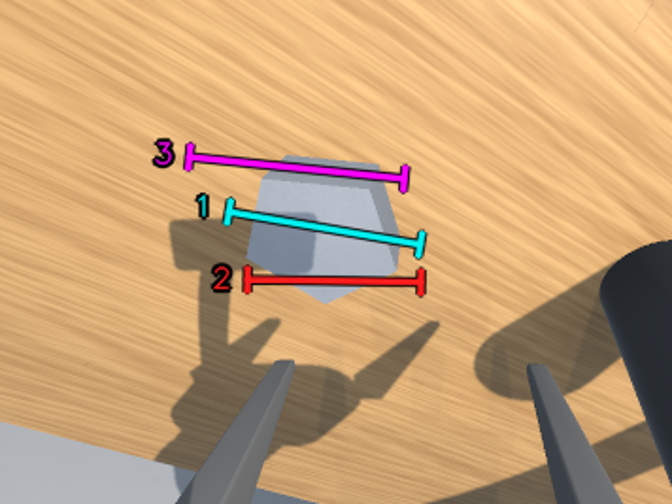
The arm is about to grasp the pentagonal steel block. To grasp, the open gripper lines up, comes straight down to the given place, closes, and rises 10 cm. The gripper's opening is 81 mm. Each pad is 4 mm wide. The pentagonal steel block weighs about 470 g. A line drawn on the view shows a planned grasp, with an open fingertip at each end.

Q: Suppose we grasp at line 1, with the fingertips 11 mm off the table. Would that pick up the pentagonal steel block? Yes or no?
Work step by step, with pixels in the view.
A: Open fingertips: (228, 211) and (420, 244)
Way in: clear.
The fingers overlap it by 13 mm from their tips.
Width at the pads: 57 mm
Once gripped, the pads press on it about 20° from head-on.
Weight: about 470 g
Center of mass: (328, 228), 2 mm horizontally from the middle of where it's gripped
The pads can hold that.
Answer: Yes
